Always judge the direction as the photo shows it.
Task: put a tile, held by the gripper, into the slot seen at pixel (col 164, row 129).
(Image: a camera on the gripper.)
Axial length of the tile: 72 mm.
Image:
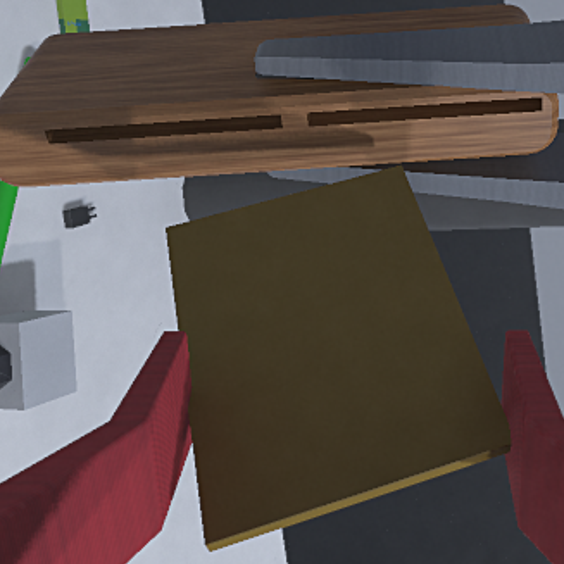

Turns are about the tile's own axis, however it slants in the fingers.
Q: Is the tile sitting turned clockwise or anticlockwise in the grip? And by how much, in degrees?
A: Anticlockwise, 4 deg

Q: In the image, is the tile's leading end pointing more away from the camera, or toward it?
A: Away
